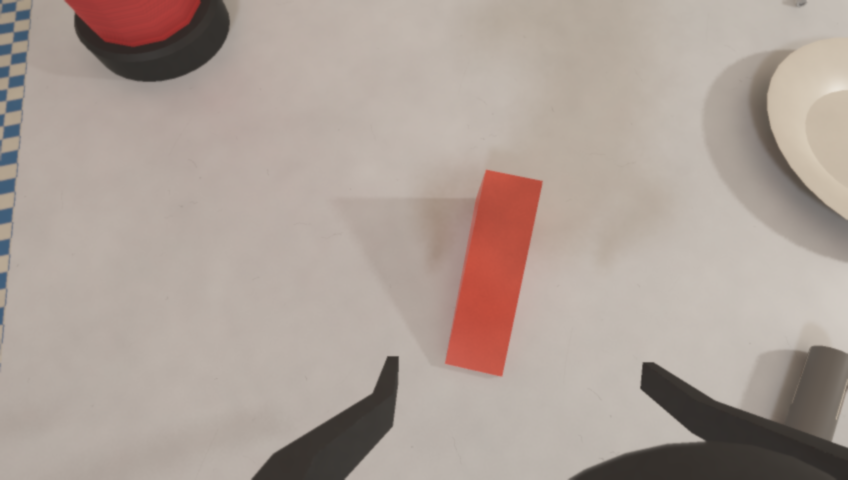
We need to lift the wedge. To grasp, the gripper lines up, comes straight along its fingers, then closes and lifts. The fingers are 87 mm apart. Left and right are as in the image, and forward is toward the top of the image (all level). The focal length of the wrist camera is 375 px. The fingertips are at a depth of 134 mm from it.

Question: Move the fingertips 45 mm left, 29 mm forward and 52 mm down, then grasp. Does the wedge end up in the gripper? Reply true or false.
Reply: false
